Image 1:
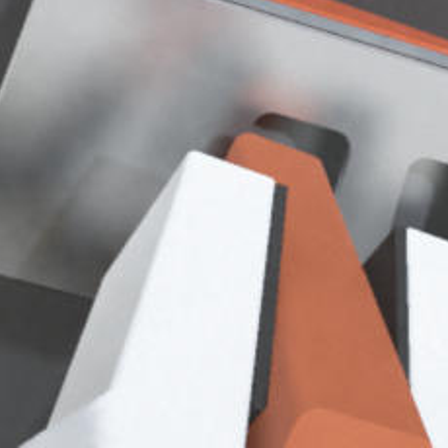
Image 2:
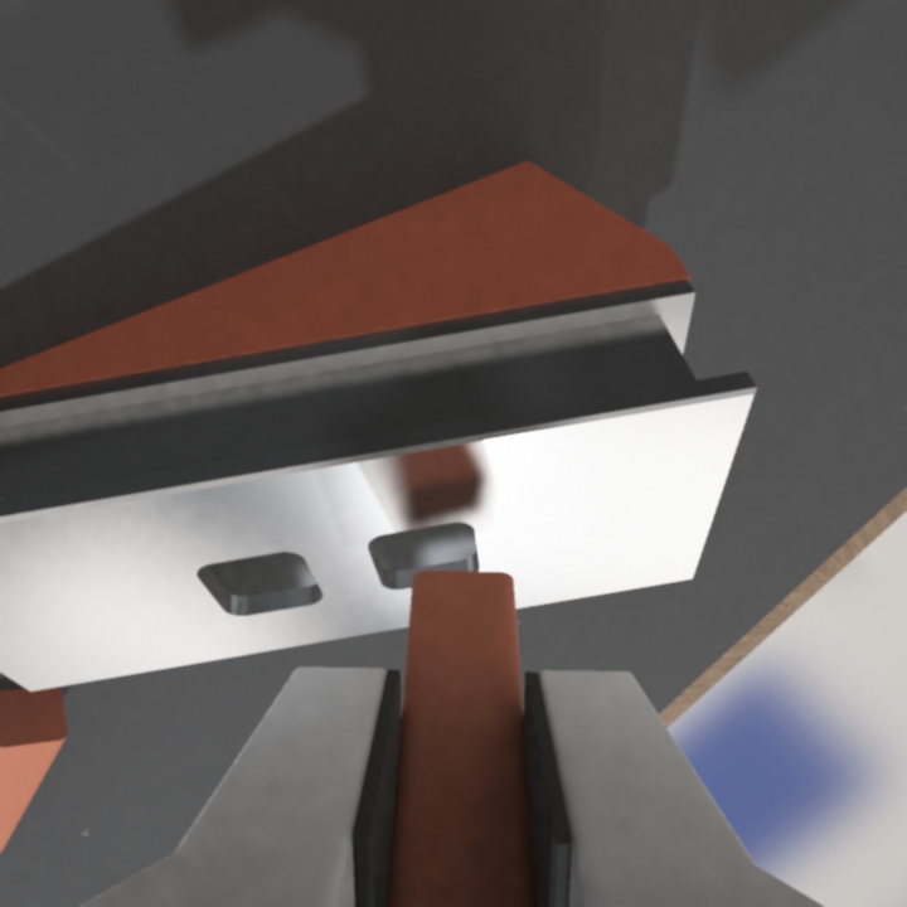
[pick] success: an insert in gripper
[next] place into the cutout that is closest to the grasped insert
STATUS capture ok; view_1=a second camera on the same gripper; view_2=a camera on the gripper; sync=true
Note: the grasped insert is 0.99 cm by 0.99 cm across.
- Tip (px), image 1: (262, 190)
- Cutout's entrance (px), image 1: (290, 174)
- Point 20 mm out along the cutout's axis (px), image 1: (305, 240)
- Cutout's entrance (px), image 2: (426, 558)
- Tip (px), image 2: (463, 601)
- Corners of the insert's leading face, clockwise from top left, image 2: (411, 570), (515, 571), (509, 630), (416, 629)
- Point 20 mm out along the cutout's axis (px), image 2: (450, 750)
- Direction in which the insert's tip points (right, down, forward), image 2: [0.02, -0.67, 0.74]
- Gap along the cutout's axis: 6.3 mm
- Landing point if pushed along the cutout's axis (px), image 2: (454, 549)
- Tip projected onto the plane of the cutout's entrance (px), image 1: (260, 172)

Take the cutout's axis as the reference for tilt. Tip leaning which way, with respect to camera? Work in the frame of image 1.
Toward the camera.

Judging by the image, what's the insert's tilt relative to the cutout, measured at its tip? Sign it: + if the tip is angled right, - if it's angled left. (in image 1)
-3.1°

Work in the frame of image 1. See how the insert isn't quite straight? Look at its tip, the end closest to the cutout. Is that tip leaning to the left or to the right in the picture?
Left

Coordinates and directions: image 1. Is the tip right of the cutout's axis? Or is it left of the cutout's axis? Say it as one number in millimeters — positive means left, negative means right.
3.1

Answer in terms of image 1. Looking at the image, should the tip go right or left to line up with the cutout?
Right

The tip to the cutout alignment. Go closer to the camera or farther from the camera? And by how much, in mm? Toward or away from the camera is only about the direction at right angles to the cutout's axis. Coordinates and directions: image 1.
Farther, 0.9 mm

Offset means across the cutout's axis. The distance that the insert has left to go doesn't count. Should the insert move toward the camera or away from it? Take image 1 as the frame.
away

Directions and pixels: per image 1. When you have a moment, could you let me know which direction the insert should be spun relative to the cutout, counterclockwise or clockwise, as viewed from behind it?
Counterclockwise

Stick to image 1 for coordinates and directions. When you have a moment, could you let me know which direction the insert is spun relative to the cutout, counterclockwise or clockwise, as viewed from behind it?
Clockwise

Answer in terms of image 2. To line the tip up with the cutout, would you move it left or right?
Left

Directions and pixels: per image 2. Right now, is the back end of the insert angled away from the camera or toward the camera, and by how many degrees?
Toward the camera, 7.3 degrees

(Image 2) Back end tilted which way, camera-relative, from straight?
Toward the camera.
